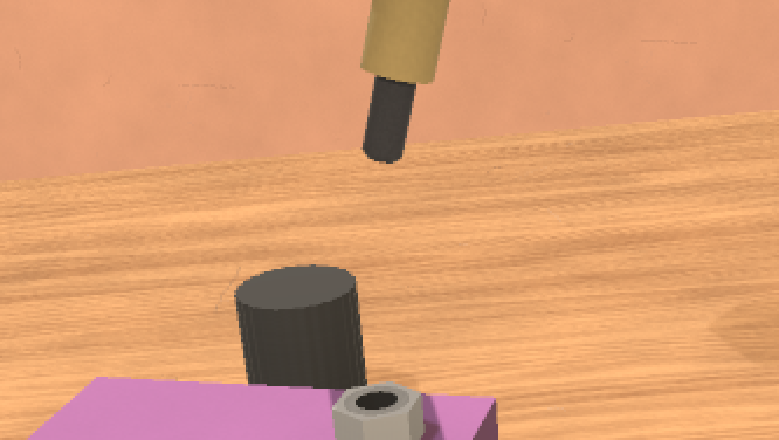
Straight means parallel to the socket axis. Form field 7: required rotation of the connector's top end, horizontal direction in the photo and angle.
Left, 16°
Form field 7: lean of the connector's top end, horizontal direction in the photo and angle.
Right, 16°
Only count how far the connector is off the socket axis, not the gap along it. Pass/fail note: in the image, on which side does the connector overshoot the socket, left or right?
Right
